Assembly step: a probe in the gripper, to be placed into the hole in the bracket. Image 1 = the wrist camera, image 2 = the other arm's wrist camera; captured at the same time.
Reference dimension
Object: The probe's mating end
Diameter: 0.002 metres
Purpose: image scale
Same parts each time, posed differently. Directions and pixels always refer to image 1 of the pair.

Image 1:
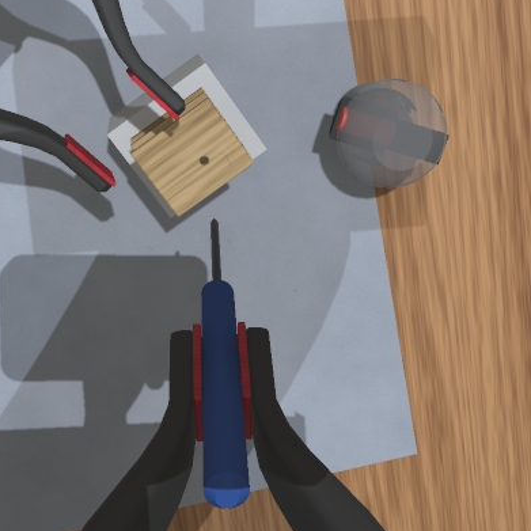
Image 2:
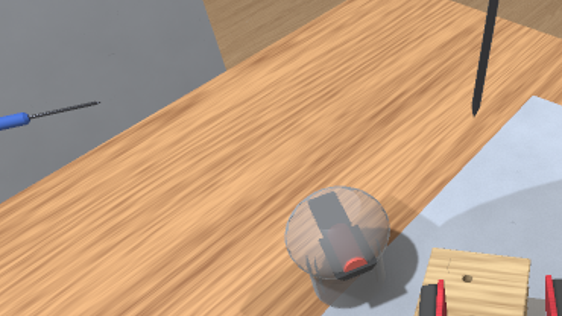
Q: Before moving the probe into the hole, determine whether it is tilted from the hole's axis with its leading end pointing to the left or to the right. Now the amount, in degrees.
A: 4° right

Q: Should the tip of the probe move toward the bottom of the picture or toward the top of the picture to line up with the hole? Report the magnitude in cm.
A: 0.16 cm up

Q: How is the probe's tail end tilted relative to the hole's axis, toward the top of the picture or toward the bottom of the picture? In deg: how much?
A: 9° down

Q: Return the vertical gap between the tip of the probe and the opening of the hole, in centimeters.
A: 6.00

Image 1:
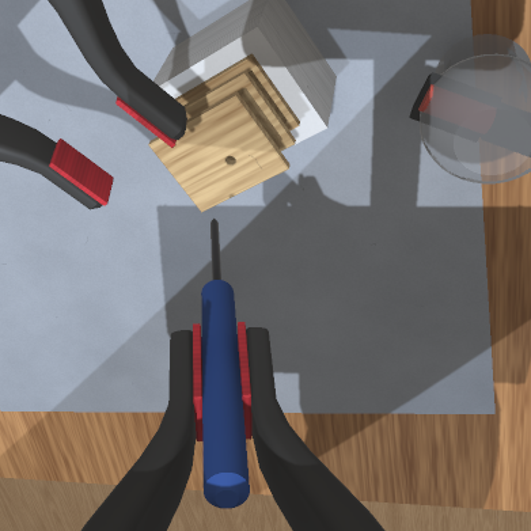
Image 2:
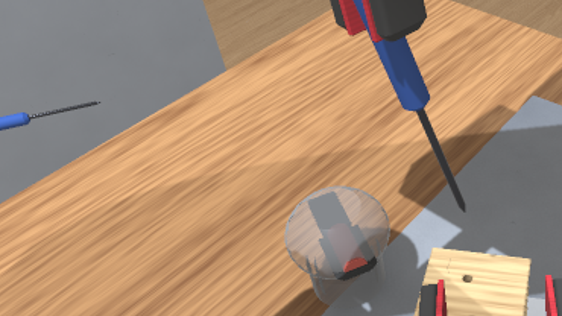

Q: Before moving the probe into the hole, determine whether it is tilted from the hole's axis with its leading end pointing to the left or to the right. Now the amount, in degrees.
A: 9° left

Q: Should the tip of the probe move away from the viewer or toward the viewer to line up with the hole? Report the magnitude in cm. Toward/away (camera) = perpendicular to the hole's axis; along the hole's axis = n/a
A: 0.05 cm toward

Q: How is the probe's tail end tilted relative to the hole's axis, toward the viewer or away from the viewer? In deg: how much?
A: 13° toward

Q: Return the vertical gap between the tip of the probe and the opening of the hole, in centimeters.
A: 2.68
